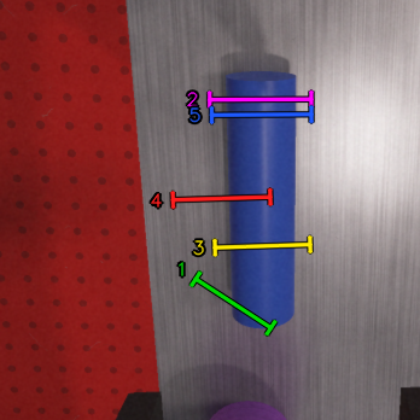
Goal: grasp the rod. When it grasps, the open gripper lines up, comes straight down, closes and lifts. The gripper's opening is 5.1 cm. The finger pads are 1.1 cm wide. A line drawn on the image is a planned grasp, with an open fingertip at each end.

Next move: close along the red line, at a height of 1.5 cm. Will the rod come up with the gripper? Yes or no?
No
